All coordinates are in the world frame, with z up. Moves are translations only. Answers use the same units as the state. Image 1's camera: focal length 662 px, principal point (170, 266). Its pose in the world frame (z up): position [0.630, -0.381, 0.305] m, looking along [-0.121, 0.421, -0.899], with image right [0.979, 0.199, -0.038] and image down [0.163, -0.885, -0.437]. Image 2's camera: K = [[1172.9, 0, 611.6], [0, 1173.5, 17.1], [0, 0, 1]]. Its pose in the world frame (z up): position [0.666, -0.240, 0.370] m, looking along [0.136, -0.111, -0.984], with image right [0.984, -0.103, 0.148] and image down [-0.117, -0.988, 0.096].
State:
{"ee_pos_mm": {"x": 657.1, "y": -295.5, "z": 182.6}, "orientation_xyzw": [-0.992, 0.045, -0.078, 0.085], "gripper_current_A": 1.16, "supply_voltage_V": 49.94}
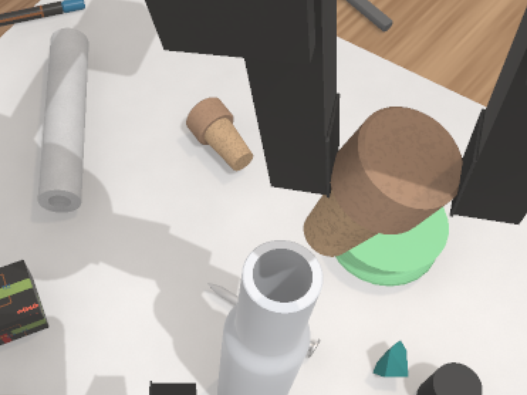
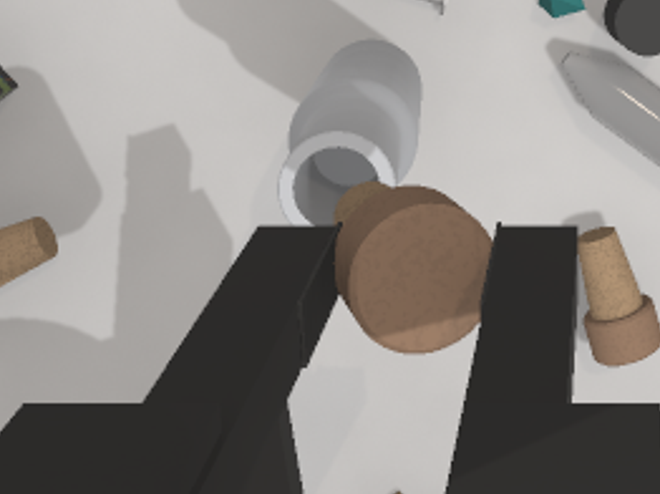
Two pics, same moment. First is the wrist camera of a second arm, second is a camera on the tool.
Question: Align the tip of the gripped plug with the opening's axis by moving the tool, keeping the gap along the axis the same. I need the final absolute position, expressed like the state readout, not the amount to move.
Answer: {"x": 649.0, "y": -295.9, "z": 182.6}
